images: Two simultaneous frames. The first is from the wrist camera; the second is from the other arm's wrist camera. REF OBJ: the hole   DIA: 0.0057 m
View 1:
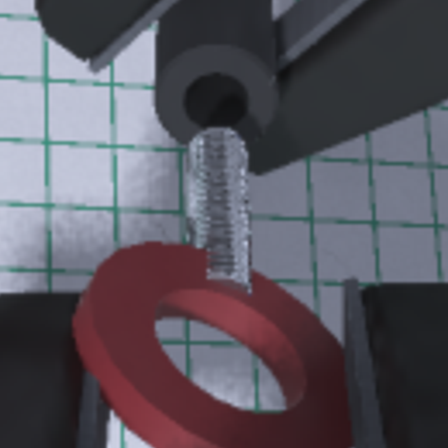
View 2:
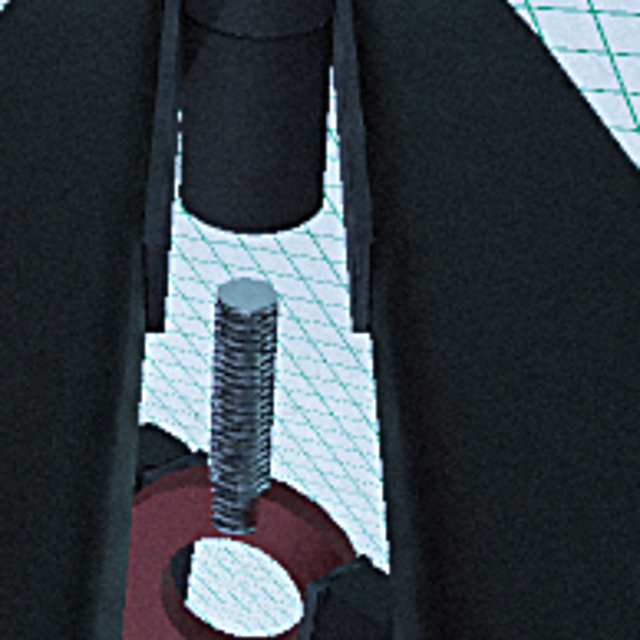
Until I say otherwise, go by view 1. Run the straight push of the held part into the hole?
Yes. It's lined up and straight, so slide it straight in.
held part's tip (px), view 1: x=217, y=151
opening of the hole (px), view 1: x=216, y=102
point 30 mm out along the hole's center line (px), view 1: x=220, y=317
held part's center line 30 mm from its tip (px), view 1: x=221, y=387
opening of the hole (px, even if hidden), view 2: x=251, y=201
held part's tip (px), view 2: x=247, y=293
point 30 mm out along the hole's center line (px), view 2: x=237, y=535
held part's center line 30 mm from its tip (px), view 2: x=233, y=614
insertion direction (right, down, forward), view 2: [0.04, -0.94, -0.33]
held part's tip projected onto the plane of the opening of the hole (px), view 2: x=251, y=201
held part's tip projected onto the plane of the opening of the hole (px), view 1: x=216, y=102
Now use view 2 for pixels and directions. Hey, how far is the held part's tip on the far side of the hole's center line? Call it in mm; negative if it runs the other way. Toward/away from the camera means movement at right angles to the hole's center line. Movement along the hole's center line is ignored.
0.0
